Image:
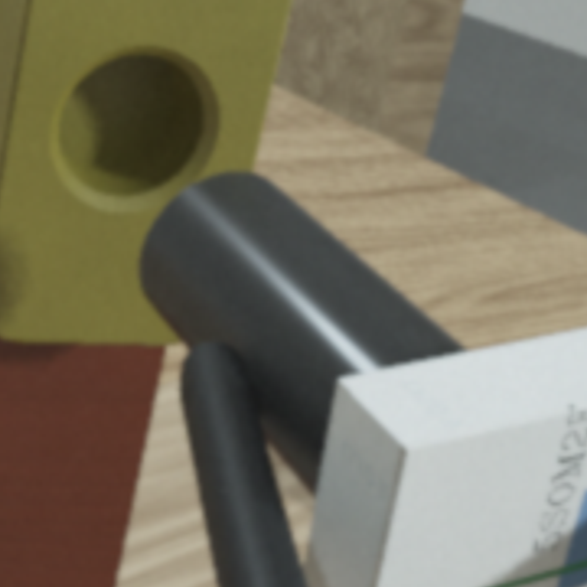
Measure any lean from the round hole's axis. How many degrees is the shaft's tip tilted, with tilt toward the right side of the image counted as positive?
-8°
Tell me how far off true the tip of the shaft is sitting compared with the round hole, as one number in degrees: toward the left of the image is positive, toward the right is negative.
8°
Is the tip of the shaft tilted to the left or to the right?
The tip is tilted to the left.
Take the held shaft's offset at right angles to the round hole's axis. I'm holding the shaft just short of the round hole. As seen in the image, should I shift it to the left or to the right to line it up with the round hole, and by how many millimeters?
To the left, 1.1 mm
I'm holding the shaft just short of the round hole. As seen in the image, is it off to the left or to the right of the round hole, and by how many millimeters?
To the right, 1.1 mm
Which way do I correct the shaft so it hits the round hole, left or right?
left
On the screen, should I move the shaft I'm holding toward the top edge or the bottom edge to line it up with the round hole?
top
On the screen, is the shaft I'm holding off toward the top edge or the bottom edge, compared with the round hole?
bottom
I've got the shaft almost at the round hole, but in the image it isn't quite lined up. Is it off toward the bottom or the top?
bottom
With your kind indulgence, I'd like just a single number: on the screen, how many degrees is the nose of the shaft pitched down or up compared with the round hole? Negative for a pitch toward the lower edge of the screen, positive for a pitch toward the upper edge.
+6°
